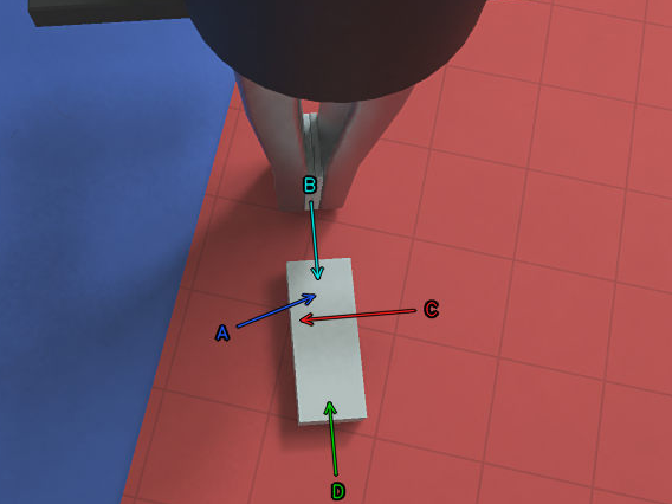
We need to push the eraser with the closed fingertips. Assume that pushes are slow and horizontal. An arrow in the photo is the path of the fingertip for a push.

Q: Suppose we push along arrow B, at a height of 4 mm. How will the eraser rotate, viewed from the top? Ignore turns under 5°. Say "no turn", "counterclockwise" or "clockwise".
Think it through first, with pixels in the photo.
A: The push goes from (311, 202) to (318, 278).
In the photo, it goes mostly down.
The center of mass is at (324, 341).
The push's line passes through the center of mass.
Pushing down, through the center of mass, slides it with almost no turn.
Answer: no turn
